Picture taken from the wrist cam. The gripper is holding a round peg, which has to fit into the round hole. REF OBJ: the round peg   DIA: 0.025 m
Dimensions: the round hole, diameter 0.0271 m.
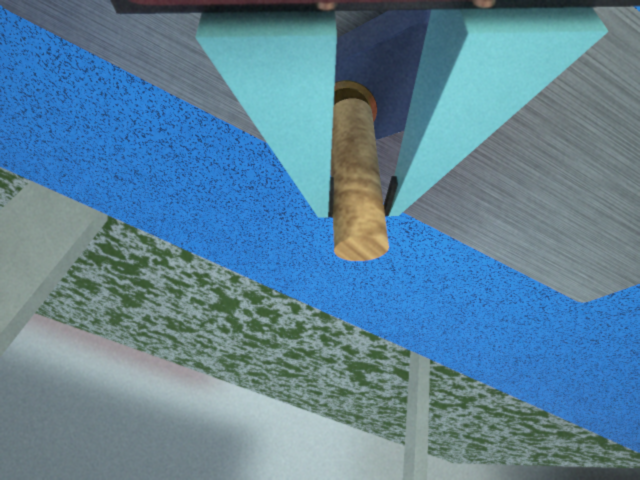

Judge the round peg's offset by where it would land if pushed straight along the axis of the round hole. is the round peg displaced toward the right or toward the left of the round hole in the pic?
toward the right
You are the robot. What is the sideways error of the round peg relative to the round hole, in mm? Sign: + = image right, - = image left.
+2.8 mm
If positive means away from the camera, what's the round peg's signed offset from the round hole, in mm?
-8.1 mm
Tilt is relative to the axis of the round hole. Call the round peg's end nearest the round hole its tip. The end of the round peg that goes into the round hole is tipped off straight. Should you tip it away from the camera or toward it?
away
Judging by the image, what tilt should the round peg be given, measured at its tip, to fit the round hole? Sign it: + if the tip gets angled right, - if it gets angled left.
15°
